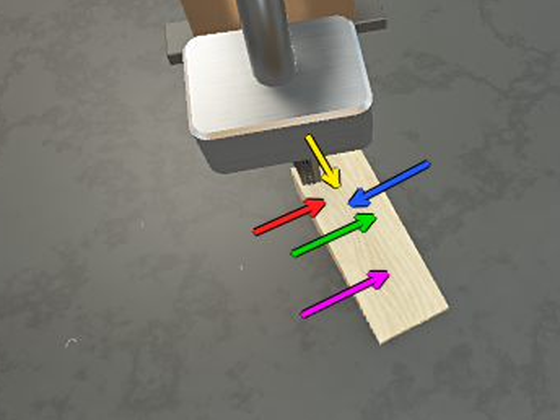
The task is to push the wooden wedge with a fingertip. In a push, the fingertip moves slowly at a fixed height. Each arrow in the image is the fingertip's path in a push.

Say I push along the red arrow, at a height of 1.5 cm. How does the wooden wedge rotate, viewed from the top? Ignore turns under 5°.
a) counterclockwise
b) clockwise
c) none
b
